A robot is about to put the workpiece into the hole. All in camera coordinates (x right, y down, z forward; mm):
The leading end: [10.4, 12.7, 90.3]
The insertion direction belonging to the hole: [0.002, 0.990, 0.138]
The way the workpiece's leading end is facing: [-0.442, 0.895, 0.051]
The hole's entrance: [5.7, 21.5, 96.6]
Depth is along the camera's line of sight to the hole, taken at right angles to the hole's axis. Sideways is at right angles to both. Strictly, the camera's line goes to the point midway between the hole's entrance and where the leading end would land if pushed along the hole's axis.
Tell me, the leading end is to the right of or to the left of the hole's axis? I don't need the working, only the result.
Right
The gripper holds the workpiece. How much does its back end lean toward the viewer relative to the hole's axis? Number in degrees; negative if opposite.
-7.1
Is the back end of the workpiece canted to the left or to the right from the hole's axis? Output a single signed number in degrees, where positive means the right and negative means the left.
25.9
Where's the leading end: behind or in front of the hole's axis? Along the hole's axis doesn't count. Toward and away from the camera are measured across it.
In front
